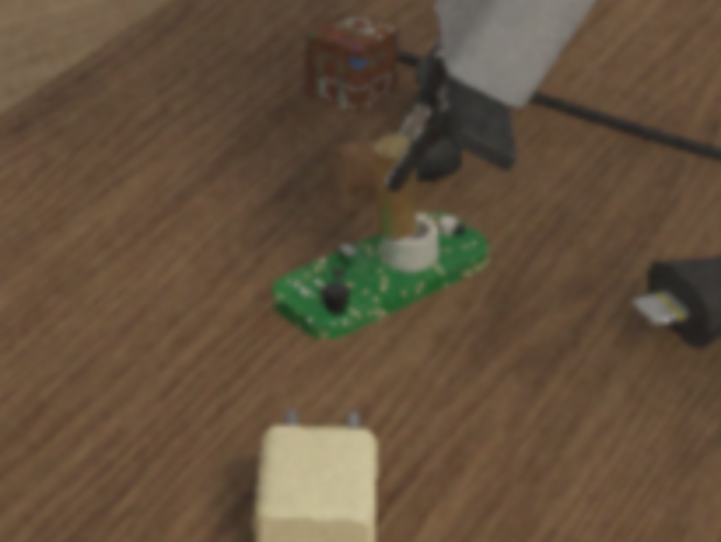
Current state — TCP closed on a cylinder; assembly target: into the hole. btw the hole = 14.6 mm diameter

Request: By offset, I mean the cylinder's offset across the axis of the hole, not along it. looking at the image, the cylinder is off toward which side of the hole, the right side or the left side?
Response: the left side
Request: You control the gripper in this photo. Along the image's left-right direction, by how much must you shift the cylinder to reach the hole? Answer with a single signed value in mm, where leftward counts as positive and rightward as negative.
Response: -4.1 mm
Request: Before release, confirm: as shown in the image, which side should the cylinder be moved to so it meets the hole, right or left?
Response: Right
